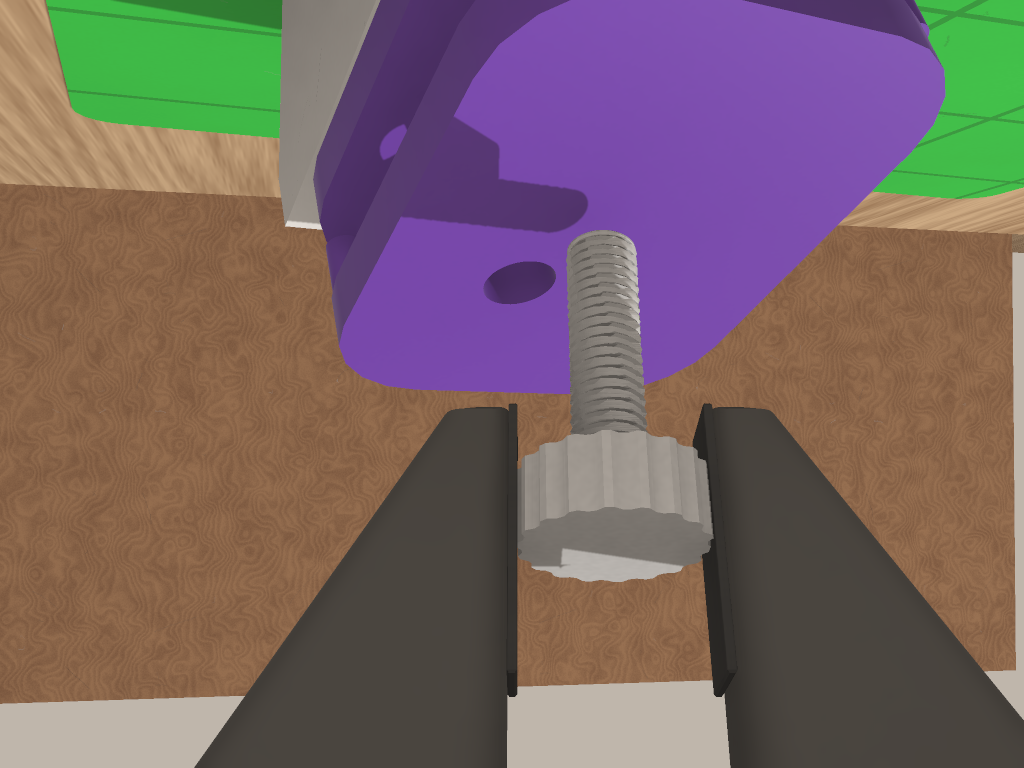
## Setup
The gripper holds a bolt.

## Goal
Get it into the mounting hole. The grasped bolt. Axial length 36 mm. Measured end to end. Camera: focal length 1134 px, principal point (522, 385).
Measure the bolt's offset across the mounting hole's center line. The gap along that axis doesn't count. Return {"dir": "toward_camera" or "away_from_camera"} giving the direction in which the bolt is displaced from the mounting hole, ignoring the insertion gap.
{"dir": "toward_camera"}
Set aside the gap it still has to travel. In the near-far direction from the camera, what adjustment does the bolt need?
Move it farther from the camera.
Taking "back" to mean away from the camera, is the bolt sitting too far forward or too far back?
too far forward
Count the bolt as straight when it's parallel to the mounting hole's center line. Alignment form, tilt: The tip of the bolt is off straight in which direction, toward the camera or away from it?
The tip is off straight by 4° away from the camera.
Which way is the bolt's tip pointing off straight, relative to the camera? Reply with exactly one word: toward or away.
away
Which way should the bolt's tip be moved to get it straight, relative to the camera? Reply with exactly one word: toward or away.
toward
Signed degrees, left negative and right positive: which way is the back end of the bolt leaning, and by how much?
-11°
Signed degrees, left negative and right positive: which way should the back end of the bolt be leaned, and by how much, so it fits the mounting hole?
+11°
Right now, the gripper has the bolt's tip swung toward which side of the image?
Right
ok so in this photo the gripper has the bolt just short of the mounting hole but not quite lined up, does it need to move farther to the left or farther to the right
farther to the left
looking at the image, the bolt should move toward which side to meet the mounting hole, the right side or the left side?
the left side
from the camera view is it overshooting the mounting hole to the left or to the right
to the right
